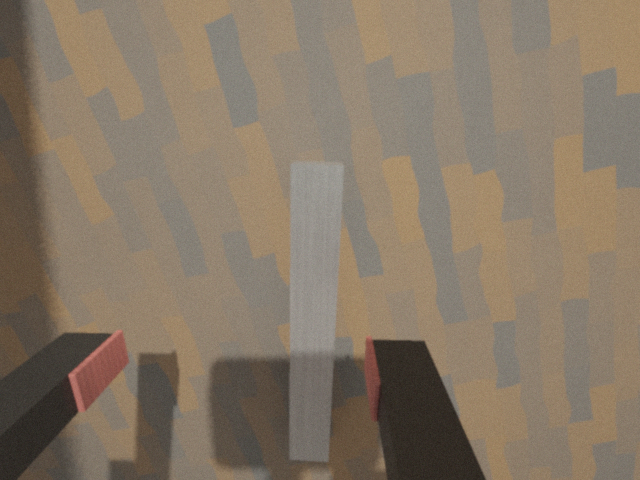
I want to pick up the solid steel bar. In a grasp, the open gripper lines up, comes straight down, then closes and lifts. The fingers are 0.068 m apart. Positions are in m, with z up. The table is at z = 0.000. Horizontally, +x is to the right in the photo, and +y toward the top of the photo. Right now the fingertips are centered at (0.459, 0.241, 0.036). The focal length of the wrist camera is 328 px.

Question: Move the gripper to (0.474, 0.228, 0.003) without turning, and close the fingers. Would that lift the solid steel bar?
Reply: Yes.

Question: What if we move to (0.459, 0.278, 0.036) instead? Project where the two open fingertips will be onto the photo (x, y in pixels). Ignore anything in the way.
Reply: (100, 220) and (371, 223)

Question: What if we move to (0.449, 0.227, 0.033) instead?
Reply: (109, 378) and (330, 384)

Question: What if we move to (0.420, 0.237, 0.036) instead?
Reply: (1, 355) and (229, 361)

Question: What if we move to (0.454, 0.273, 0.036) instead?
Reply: (85, 241) and (350, 244)

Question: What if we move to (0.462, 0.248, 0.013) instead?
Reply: (172, 289) and (369, 293)

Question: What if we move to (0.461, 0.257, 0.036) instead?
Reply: (124, 297) and (376, 302)
